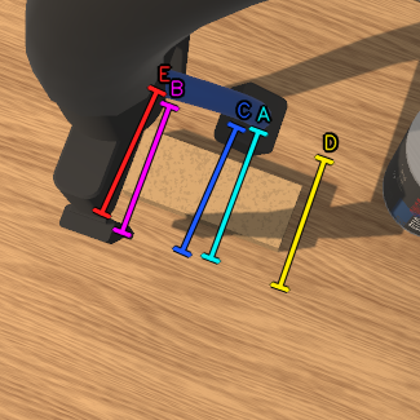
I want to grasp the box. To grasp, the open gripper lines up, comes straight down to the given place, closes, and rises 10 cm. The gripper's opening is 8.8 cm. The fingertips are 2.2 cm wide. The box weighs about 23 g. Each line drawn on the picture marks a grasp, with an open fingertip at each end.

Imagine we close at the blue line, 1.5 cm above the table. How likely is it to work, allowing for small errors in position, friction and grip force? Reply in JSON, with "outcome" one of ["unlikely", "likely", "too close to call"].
{"outcome": "likely"}
